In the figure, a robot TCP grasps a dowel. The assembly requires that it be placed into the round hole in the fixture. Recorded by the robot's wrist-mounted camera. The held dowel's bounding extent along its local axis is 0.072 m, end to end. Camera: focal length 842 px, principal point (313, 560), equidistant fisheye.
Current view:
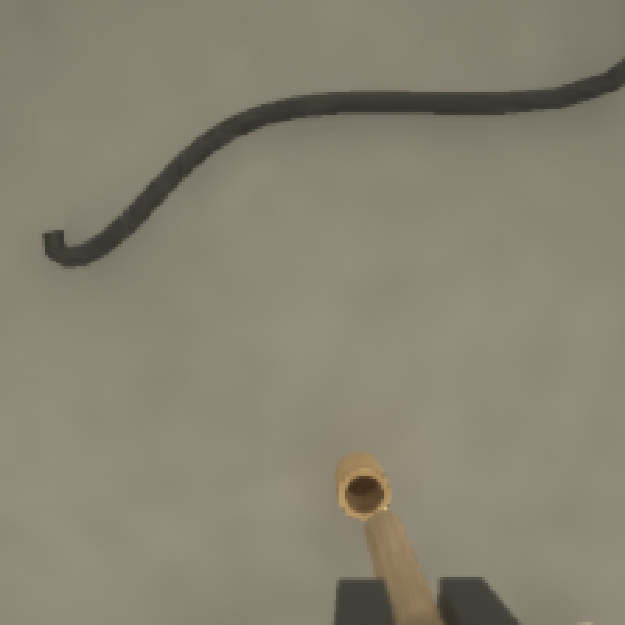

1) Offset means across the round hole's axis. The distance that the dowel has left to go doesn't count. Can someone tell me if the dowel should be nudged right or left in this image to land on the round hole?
It should be nudged left.
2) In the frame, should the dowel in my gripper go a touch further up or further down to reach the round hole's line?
up
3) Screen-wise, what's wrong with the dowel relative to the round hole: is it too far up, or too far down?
It's too far down on the screen.
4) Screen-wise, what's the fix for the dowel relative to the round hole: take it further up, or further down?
Take it further up on the screen.
